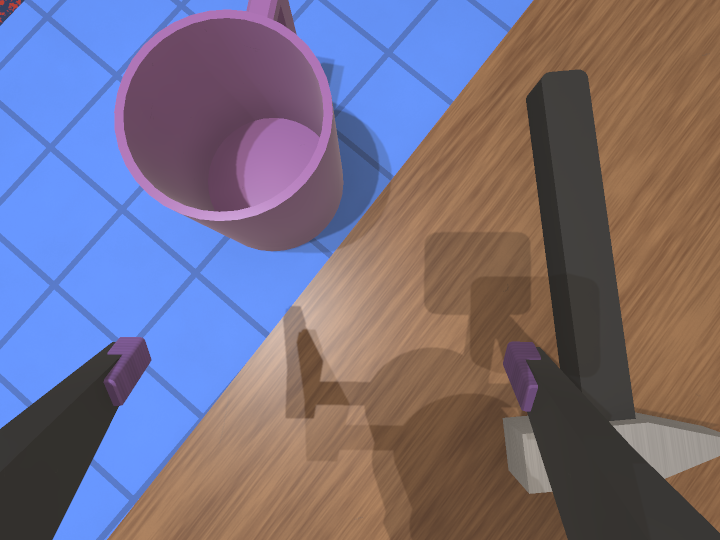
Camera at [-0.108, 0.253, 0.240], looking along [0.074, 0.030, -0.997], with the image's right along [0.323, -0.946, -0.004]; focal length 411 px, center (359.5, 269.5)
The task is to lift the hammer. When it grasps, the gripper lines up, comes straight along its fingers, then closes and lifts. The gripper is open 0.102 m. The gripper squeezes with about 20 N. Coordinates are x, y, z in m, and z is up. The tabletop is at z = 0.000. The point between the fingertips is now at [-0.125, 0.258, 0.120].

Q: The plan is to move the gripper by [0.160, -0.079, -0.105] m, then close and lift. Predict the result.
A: It swings in the fingers, since they grip too far from its center of mass.

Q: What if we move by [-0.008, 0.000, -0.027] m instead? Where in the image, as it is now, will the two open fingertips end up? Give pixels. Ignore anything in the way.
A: [179, 363] and [470, 366]

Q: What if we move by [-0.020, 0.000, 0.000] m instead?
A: [123, 416] and [483, 421]
